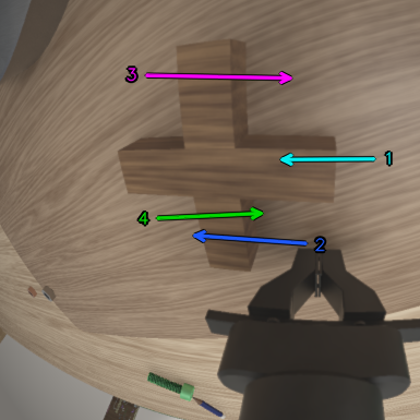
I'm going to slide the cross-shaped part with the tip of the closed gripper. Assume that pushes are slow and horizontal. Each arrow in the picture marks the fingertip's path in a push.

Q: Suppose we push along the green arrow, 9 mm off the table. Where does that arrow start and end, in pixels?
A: From (158, 218) to (261, 213)

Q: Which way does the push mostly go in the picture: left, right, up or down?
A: right

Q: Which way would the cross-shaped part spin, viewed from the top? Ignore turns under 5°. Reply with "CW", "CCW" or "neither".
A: CCW
